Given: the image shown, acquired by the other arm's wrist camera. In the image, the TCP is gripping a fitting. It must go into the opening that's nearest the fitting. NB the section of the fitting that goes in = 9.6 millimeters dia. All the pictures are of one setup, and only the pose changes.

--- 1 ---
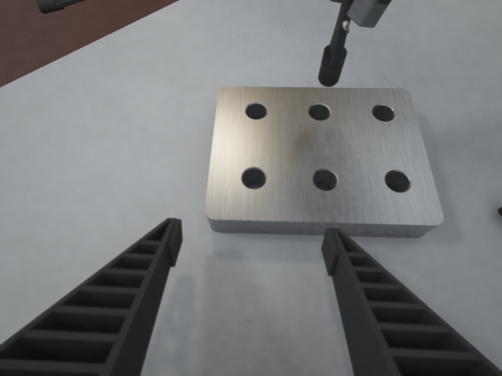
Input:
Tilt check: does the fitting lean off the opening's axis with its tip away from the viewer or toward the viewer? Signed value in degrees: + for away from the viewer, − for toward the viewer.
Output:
0.0
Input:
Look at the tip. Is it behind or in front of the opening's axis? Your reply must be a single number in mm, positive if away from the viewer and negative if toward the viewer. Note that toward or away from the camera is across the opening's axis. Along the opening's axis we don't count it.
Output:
0.0
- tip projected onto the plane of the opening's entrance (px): x=319, y=111

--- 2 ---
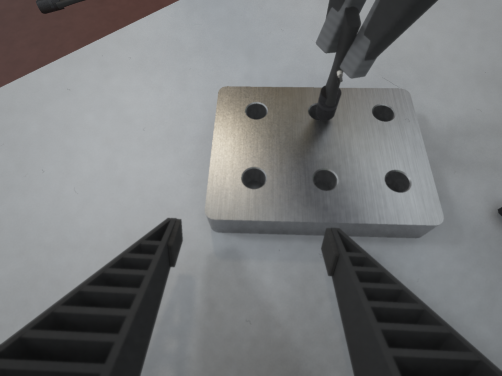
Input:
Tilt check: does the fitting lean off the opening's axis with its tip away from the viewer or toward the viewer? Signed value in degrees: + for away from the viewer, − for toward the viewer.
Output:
0.0
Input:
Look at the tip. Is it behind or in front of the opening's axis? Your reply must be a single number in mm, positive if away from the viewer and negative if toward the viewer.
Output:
-3.5
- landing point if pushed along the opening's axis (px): x=323, y=117

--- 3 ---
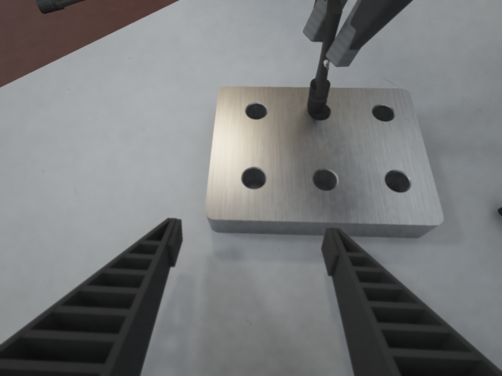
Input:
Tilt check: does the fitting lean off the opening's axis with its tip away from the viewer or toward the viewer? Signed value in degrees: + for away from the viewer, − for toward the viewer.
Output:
-3.4
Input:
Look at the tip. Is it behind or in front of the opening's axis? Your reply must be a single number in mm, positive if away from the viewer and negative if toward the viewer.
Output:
1.4
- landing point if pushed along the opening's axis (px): x=315, y=108

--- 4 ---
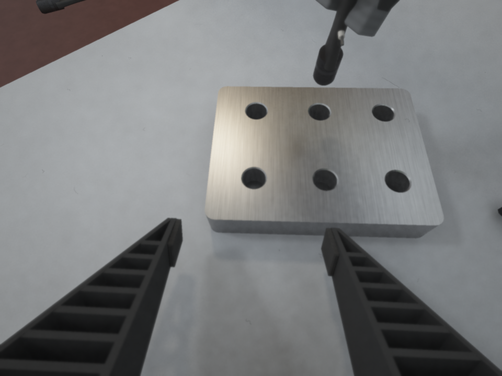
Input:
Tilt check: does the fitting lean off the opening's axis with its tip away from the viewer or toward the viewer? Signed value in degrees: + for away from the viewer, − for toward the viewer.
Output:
11.1
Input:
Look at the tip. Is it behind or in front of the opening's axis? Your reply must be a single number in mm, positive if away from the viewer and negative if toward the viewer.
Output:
-3.4
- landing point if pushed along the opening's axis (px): x=314, y=115

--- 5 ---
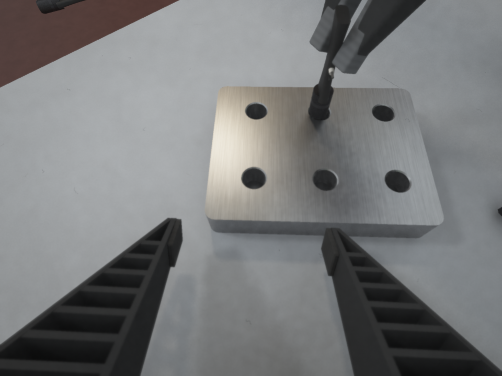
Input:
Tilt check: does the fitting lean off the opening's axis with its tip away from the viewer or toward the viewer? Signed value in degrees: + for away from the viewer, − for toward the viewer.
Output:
-1.5
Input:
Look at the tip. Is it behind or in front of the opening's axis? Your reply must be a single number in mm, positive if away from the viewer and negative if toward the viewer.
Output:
-2.2
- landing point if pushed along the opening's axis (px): x=317, y=114
